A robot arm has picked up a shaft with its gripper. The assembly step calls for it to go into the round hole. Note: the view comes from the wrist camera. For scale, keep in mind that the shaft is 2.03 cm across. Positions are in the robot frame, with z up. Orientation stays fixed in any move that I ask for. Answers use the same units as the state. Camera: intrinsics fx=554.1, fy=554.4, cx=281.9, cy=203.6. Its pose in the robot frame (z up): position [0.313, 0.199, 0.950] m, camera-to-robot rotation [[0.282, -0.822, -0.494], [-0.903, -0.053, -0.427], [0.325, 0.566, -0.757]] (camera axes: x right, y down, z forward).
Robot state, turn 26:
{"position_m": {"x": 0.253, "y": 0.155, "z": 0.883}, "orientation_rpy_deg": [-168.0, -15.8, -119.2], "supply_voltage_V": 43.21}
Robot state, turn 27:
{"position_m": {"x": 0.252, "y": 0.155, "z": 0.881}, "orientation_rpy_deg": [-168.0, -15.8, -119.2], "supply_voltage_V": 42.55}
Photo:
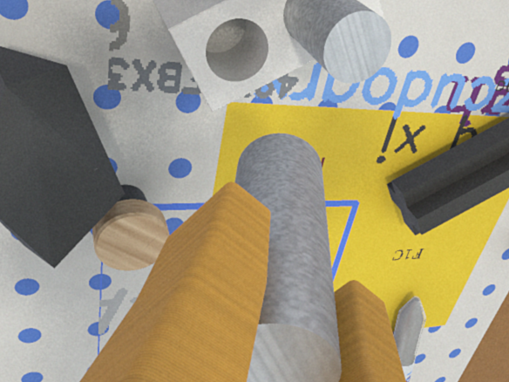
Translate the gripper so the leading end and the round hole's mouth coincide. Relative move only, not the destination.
{"x": 0.008, "y": -0.004, "z": -0.060}

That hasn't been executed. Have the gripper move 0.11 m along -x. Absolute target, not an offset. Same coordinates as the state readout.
{"x": 0.142, "y": 0.155, "z": 0.881}

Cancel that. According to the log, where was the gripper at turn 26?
{"x": 0.253, "y": 0.155, "z": 0.883}
